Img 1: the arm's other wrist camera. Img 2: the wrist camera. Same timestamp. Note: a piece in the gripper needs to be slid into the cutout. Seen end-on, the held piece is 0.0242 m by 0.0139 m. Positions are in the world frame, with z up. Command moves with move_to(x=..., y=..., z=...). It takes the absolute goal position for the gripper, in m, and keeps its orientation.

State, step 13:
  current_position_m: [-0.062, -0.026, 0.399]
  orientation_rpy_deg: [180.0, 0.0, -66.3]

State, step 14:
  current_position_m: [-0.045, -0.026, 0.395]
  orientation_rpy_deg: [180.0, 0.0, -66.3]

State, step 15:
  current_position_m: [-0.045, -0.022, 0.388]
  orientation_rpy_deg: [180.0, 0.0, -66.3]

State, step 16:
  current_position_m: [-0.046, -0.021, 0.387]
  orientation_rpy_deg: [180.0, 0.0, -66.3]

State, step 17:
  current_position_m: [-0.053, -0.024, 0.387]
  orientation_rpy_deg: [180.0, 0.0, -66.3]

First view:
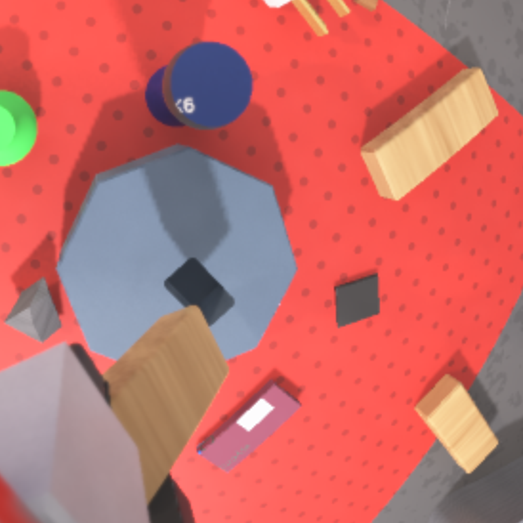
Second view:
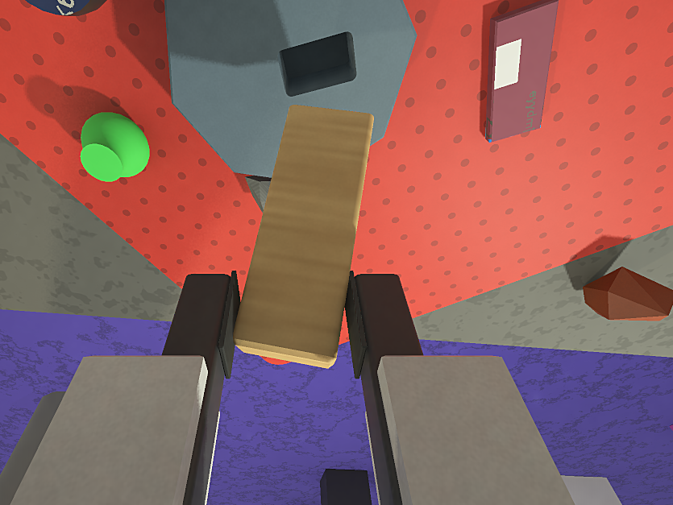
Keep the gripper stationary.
move_to(x=-0.053, y=-0.024, z=0.387)
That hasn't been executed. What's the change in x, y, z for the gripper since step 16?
[-0.007, -0.003, 0.000]
